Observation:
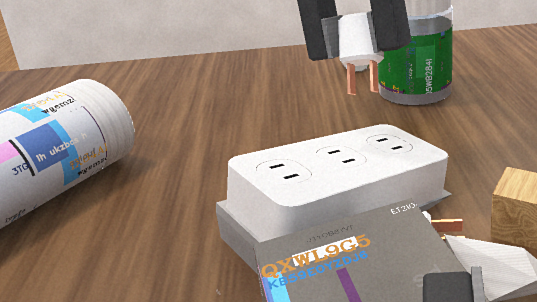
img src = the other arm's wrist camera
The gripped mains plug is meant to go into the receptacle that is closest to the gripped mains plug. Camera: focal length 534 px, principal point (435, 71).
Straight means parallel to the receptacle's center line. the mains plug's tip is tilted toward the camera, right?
yes
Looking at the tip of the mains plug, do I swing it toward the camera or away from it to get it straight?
Away
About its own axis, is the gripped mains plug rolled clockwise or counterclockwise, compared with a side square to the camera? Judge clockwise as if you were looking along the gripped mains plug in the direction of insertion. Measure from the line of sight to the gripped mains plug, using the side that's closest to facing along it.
Clockwise
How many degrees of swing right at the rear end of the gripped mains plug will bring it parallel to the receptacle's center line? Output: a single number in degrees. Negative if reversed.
8
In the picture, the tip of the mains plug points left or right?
right
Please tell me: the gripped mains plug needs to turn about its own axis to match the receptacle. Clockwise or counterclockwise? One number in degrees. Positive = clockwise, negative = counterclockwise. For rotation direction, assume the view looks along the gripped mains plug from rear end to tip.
25
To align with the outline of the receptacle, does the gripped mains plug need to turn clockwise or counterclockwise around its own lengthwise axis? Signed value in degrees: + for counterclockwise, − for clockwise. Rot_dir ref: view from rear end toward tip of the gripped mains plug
-25
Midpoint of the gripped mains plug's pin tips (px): (363, 93)
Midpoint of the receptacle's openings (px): (341, 156)
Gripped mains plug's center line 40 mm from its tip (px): (360, 17)
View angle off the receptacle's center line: 66 degrees
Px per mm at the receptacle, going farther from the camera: 0.8
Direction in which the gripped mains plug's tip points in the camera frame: [0.06, 0.98, -0.18]
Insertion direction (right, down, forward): [-0.13, 0.96, 0.25]
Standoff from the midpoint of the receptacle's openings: 36 mm
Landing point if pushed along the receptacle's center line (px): (356, 157)
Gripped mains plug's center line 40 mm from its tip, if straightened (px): (371, 15)
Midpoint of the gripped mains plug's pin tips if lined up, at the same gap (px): (347, 91)
